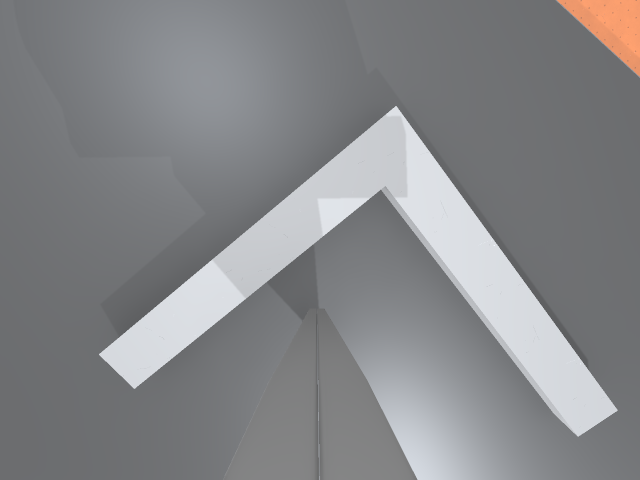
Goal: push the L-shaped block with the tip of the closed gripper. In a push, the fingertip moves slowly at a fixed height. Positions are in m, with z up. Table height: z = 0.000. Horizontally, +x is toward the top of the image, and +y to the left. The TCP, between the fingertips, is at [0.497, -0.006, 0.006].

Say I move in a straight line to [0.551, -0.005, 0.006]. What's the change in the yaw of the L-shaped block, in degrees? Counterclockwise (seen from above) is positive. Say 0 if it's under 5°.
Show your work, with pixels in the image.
The push goes from [317, 323] to [314, 186].
In the image, it goes mostly up.
The center of mass is at [377, 276].
The push's line passes left of the center of mass.
Pushing up, left of the center of mass, turns it clockwise.
Answer: -13
